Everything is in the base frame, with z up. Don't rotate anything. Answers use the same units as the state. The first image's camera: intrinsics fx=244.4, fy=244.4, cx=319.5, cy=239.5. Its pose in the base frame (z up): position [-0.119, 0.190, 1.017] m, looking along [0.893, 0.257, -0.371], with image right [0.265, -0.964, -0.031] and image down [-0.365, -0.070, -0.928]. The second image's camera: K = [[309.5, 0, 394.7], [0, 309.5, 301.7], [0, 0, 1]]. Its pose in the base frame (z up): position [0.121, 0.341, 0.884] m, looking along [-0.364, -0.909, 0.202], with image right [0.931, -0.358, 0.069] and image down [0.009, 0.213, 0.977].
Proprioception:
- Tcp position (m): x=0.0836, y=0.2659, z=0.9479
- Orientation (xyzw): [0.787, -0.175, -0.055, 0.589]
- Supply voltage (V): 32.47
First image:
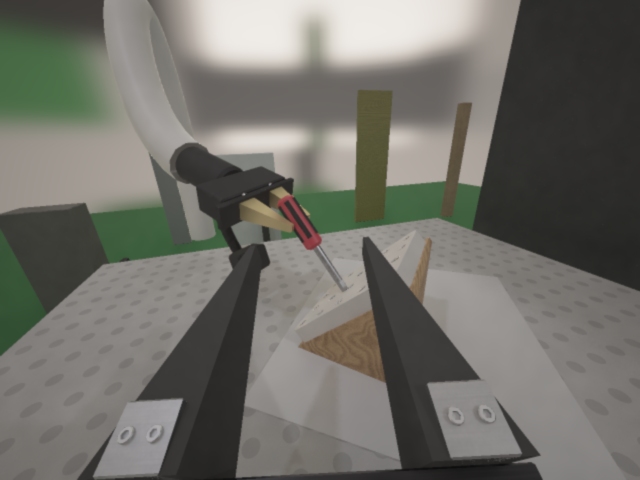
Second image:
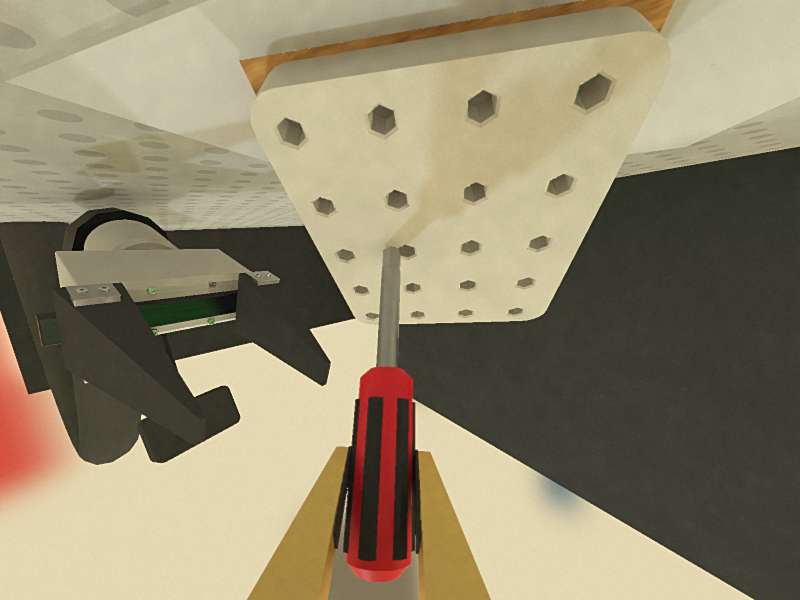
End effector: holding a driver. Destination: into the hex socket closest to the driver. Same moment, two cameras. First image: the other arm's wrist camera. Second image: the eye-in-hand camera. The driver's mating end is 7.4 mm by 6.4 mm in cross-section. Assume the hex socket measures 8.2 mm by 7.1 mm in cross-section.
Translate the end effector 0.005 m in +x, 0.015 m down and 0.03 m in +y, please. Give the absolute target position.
x=0.0886, y=0.2959, z=0.9329

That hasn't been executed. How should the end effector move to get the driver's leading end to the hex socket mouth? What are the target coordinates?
x=0.0882, y=0.2618, z=0.9491

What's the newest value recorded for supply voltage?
32.47 V
